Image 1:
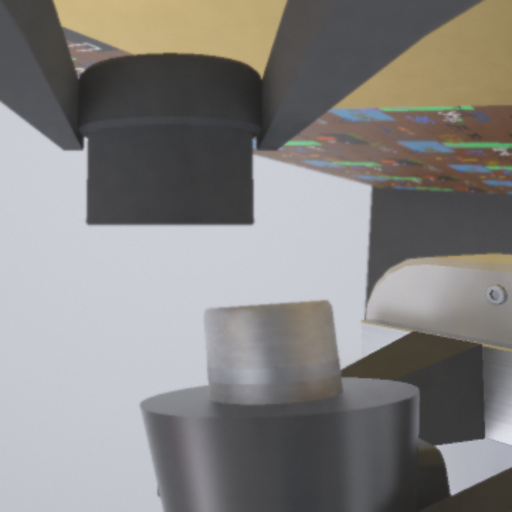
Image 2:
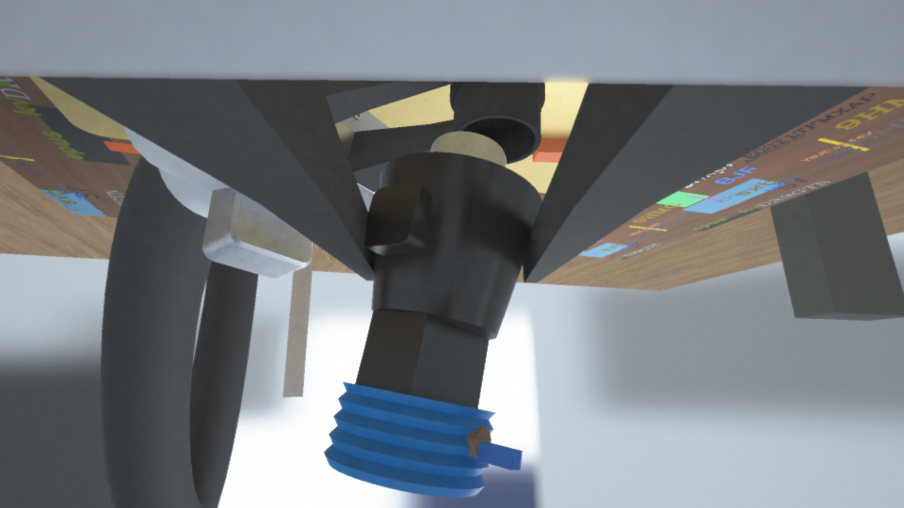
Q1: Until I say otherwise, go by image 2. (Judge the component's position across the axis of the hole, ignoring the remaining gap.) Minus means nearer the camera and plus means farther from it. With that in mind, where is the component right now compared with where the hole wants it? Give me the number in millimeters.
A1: -12.9 mm
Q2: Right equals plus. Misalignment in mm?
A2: -7.3 mm
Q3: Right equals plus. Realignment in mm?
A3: 7.3 mm
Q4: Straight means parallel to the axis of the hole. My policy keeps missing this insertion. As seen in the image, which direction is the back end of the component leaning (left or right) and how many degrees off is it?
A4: Left, 8 degrees
